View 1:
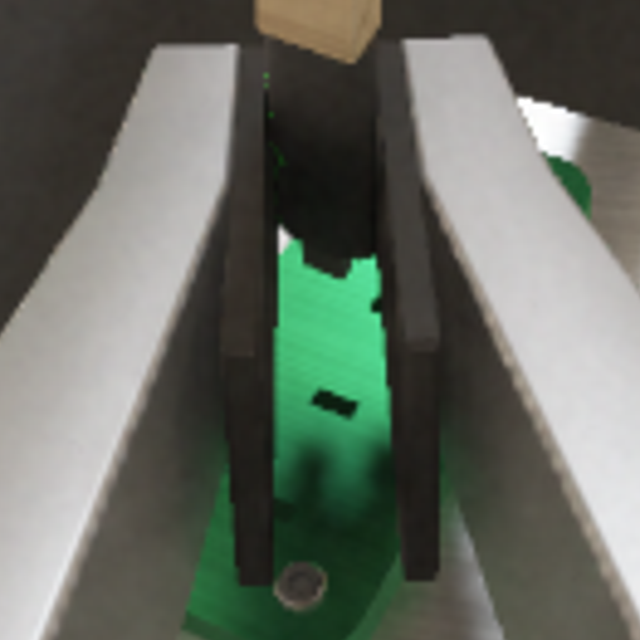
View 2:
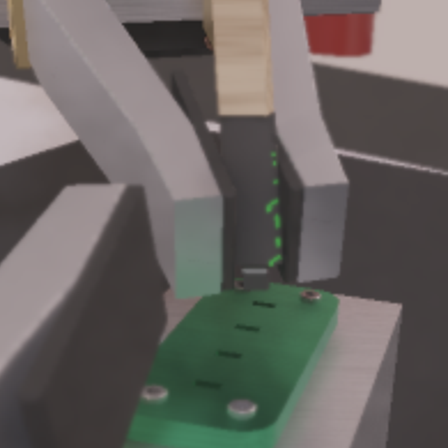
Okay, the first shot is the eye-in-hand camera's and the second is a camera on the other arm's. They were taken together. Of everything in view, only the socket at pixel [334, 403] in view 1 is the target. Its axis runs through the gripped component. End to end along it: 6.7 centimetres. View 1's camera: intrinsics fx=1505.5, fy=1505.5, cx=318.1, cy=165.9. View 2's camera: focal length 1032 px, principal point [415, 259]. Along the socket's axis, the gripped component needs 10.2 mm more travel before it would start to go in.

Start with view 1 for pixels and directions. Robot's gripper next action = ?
Tilt the gripped component's tail end 5.0° left and 4.8° to the far side, pivoting on its bottom. Move the gripped component 2 mm left and 7 mm to the near side. Then slide it straight in.
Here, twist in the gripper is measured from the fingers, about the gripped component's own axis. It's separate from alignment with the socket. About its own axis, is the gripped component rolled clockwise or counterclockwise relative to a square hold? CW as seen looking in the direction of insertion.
Clockwise
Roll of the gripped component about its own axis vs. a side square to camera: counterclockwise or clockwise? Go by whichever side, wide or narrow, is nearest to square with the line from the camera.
Clockwise
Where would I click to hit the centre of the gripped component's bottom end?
[327, 266]
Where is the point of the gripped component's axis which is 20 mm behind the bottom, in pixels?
[322, 110]
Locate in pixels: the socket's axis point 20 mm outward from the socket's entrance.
[305, 255]
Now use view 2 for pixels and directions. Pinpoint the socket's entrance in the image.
[247, 328]
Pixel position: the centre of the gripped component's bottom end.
[257, 288]
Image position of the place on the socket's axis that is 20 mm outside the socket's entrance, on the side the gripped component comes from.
[254, 218]
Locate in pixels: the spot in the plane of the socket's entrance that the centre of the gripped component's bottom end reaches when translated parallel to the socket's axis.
[253, 345]
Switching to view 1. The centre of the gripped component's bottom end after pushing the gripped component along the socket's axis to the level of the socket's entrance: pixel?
[340, 338]
